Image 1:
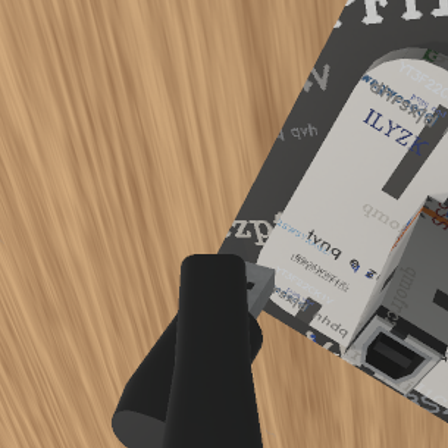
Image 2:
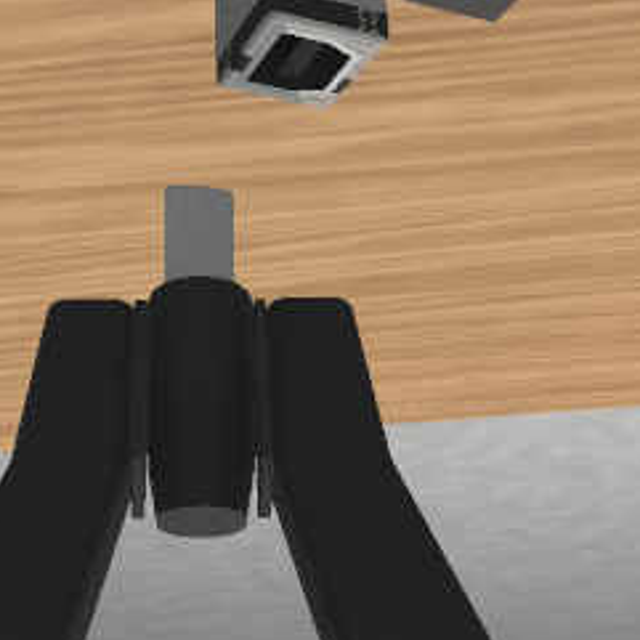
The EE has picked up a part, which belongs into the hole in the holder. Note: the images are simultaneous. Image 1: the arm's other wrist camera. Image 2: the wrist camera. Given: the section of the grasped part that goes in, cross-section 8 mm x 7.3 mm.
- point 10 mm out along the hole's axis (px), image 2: (304, 156)
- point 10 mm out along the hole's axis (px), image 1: (375, 399)
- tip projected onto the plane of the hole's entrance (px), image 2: (199, 192)
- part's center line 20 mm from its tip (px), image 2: (200, 371)

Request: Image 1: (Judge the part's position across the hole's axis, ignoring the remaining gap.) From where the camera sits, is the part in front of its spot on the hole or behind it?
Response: in front

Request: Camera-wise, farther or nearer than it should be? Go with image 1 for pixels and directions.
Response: Nearer

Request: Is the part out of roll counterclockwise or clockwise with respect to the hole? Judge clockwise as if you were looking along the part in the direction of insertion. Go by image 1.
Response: counterclockwise

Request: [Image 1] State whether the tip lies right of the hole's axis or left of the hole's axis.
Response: left

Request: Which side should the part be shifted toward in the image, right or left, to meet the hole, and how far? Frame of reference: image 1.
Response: Right, 26 mm
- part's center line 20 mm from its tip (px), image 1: (201, 358)

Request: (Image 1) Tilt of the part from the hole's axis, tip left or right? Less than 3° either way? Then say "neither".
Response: neither
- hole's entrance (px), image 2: (300, 65)
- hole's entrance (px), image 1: (391, 358)
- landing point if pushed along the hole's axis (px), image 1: (255, 275)
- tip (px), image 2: (199, 202)
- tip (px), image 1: (252, 279)
